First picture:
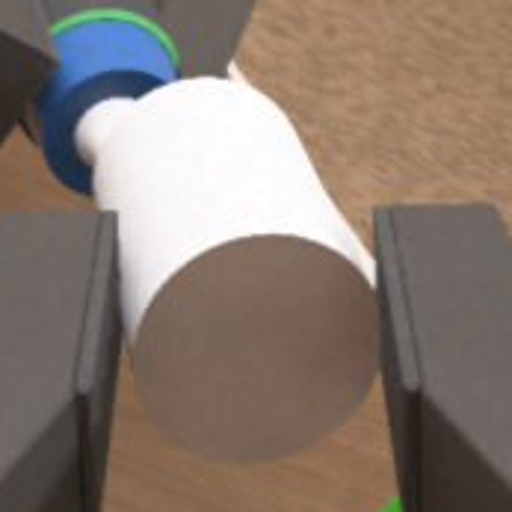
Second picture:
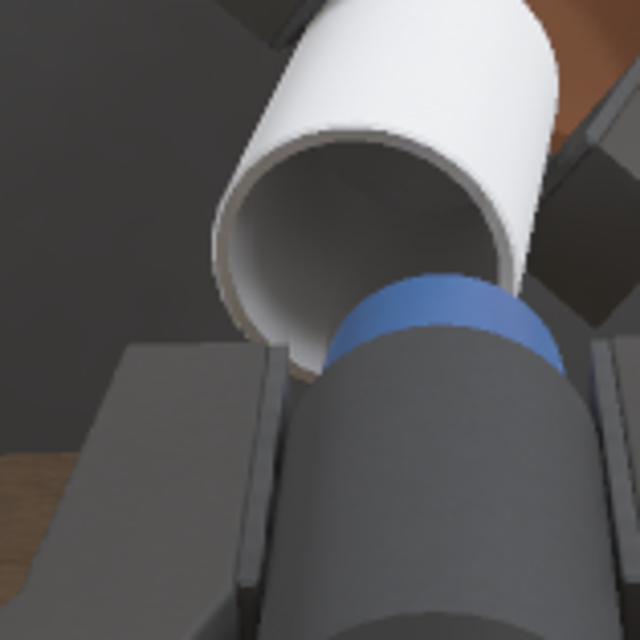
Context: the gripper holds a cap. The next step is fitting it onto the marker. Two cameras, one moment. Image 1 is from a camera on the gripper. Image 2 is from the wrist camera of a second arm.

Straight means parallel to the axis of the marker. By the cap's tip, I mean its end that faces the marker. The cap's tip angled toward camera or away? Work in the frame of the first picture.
away
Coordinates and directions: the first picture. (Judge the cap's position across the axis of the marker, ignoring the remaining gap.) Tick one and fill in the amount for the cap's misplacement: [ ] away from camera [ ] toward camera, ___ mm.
Away from camera, 2.1 mm
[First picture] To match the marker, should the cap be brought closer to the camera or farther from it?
Closer
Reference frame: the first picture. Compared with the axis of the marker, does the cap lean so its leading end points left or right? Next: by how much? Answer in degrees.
right, 2.5 degrees
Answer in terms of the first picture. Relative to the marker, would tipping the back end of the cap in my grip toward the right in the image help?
Yes
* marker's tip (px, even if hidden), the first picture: (127, 166)
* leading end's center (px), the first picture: (198, 175)
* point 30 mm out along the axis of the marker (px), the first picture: (210, 384)
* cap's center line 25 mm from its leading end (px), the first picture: (252, 327)
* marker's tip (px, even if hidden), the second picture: (443, 337)
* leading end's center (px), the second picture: (363, 265)
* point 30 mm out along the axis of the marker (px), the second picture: (446, 140)
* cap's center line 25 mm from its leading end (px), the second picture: (421, 98)
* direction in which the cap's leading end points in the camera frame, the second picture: [-0.16, 0.32, -0.93]
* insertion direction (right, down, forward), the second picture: [-0.03, 0.28, -0.96]
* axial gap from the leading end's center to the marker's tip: 2.7 mm
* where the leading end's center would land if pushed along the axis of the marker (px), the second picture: (361, 286)
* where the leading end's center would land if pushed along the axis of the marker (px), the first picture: (190, 159)
